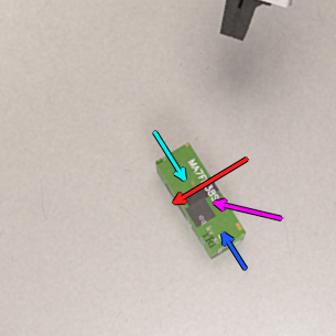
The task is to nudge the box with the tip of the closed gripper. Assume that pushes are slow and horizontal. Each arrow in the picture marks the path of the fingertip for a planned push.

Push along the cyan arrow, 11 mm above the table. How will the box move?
It slides along with almost no turn.

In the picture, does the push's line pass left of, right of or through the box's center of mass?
Through it

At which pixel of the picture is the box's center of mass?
(200, 201)

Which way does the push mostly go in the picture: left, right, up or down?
down

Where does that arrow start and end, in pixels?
From (155, 132) to (183, 178)
